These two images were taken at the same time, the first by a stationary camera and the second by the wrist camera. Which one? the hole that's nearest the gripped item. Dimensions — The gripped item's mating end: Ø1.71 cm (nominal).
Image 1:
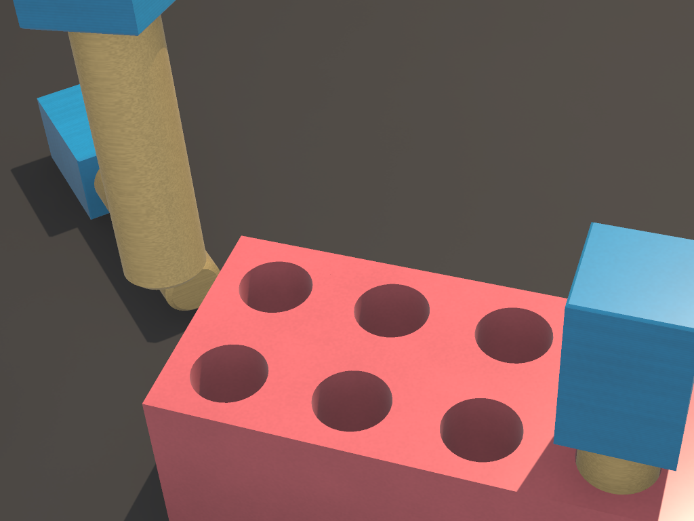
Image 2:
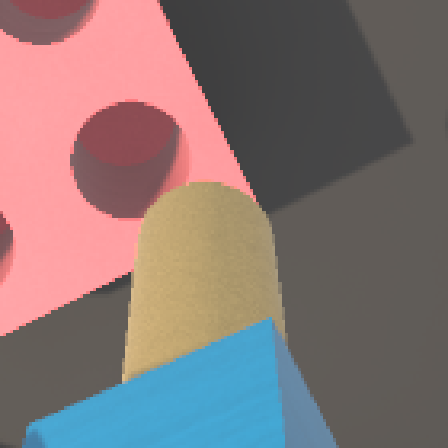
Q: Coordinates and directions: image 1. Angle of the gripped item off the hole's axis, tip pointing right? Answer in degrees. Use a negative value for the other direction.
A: +1
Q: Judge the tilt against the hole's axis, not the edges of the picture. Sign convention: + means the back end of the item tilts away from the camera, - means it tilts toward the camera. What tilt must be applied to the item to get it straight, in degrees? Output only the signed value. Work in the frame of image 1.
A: -9
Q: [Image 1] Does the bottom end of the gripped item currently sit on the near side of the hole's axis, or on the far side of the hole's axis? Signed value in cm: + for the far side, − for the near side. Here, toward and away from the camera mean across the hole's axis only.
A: -0.11
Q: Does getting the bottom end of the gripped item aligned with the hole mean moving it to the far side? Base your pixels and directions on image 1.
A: Yes
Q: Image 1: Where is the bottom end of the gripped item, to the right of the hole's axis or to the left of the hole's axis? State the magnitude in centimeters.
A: Left, 0.93 cm
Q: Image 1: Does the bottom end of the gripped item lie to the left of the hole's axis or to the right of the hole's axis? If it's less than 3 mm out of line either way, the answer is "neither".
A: Left
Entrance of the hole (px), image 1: (229, 373)
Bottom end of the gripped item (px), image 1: (166, 269)
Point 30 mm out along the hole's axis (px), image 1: (213, 275)
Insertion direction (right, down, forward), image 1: [0.05, 0.74, 0.67]
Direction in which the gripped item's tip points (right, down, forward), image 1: [0.10, 0.83, 0.56]
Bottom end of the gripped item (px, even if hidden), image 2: (205, 241)
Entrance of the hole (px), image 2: (130, 160)
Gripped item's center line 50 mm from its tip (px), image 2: (207, 434)
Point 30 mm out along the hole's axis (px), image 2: (137, 202)
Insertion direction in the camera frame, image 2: [-0.07, -0.14, 0.99]
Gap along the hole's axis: 3.48 cm
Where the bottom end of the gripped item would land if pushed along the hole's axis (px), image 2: (188, 187)
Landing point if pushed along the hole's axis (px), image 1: (188, 384)
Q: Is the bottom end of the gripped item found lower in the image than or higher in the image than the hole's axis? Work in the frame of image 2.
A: Lower
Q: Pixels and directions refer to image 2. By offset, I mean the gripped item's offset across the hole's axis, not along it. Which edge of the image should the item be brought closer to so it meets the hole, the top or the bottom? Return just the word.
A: top
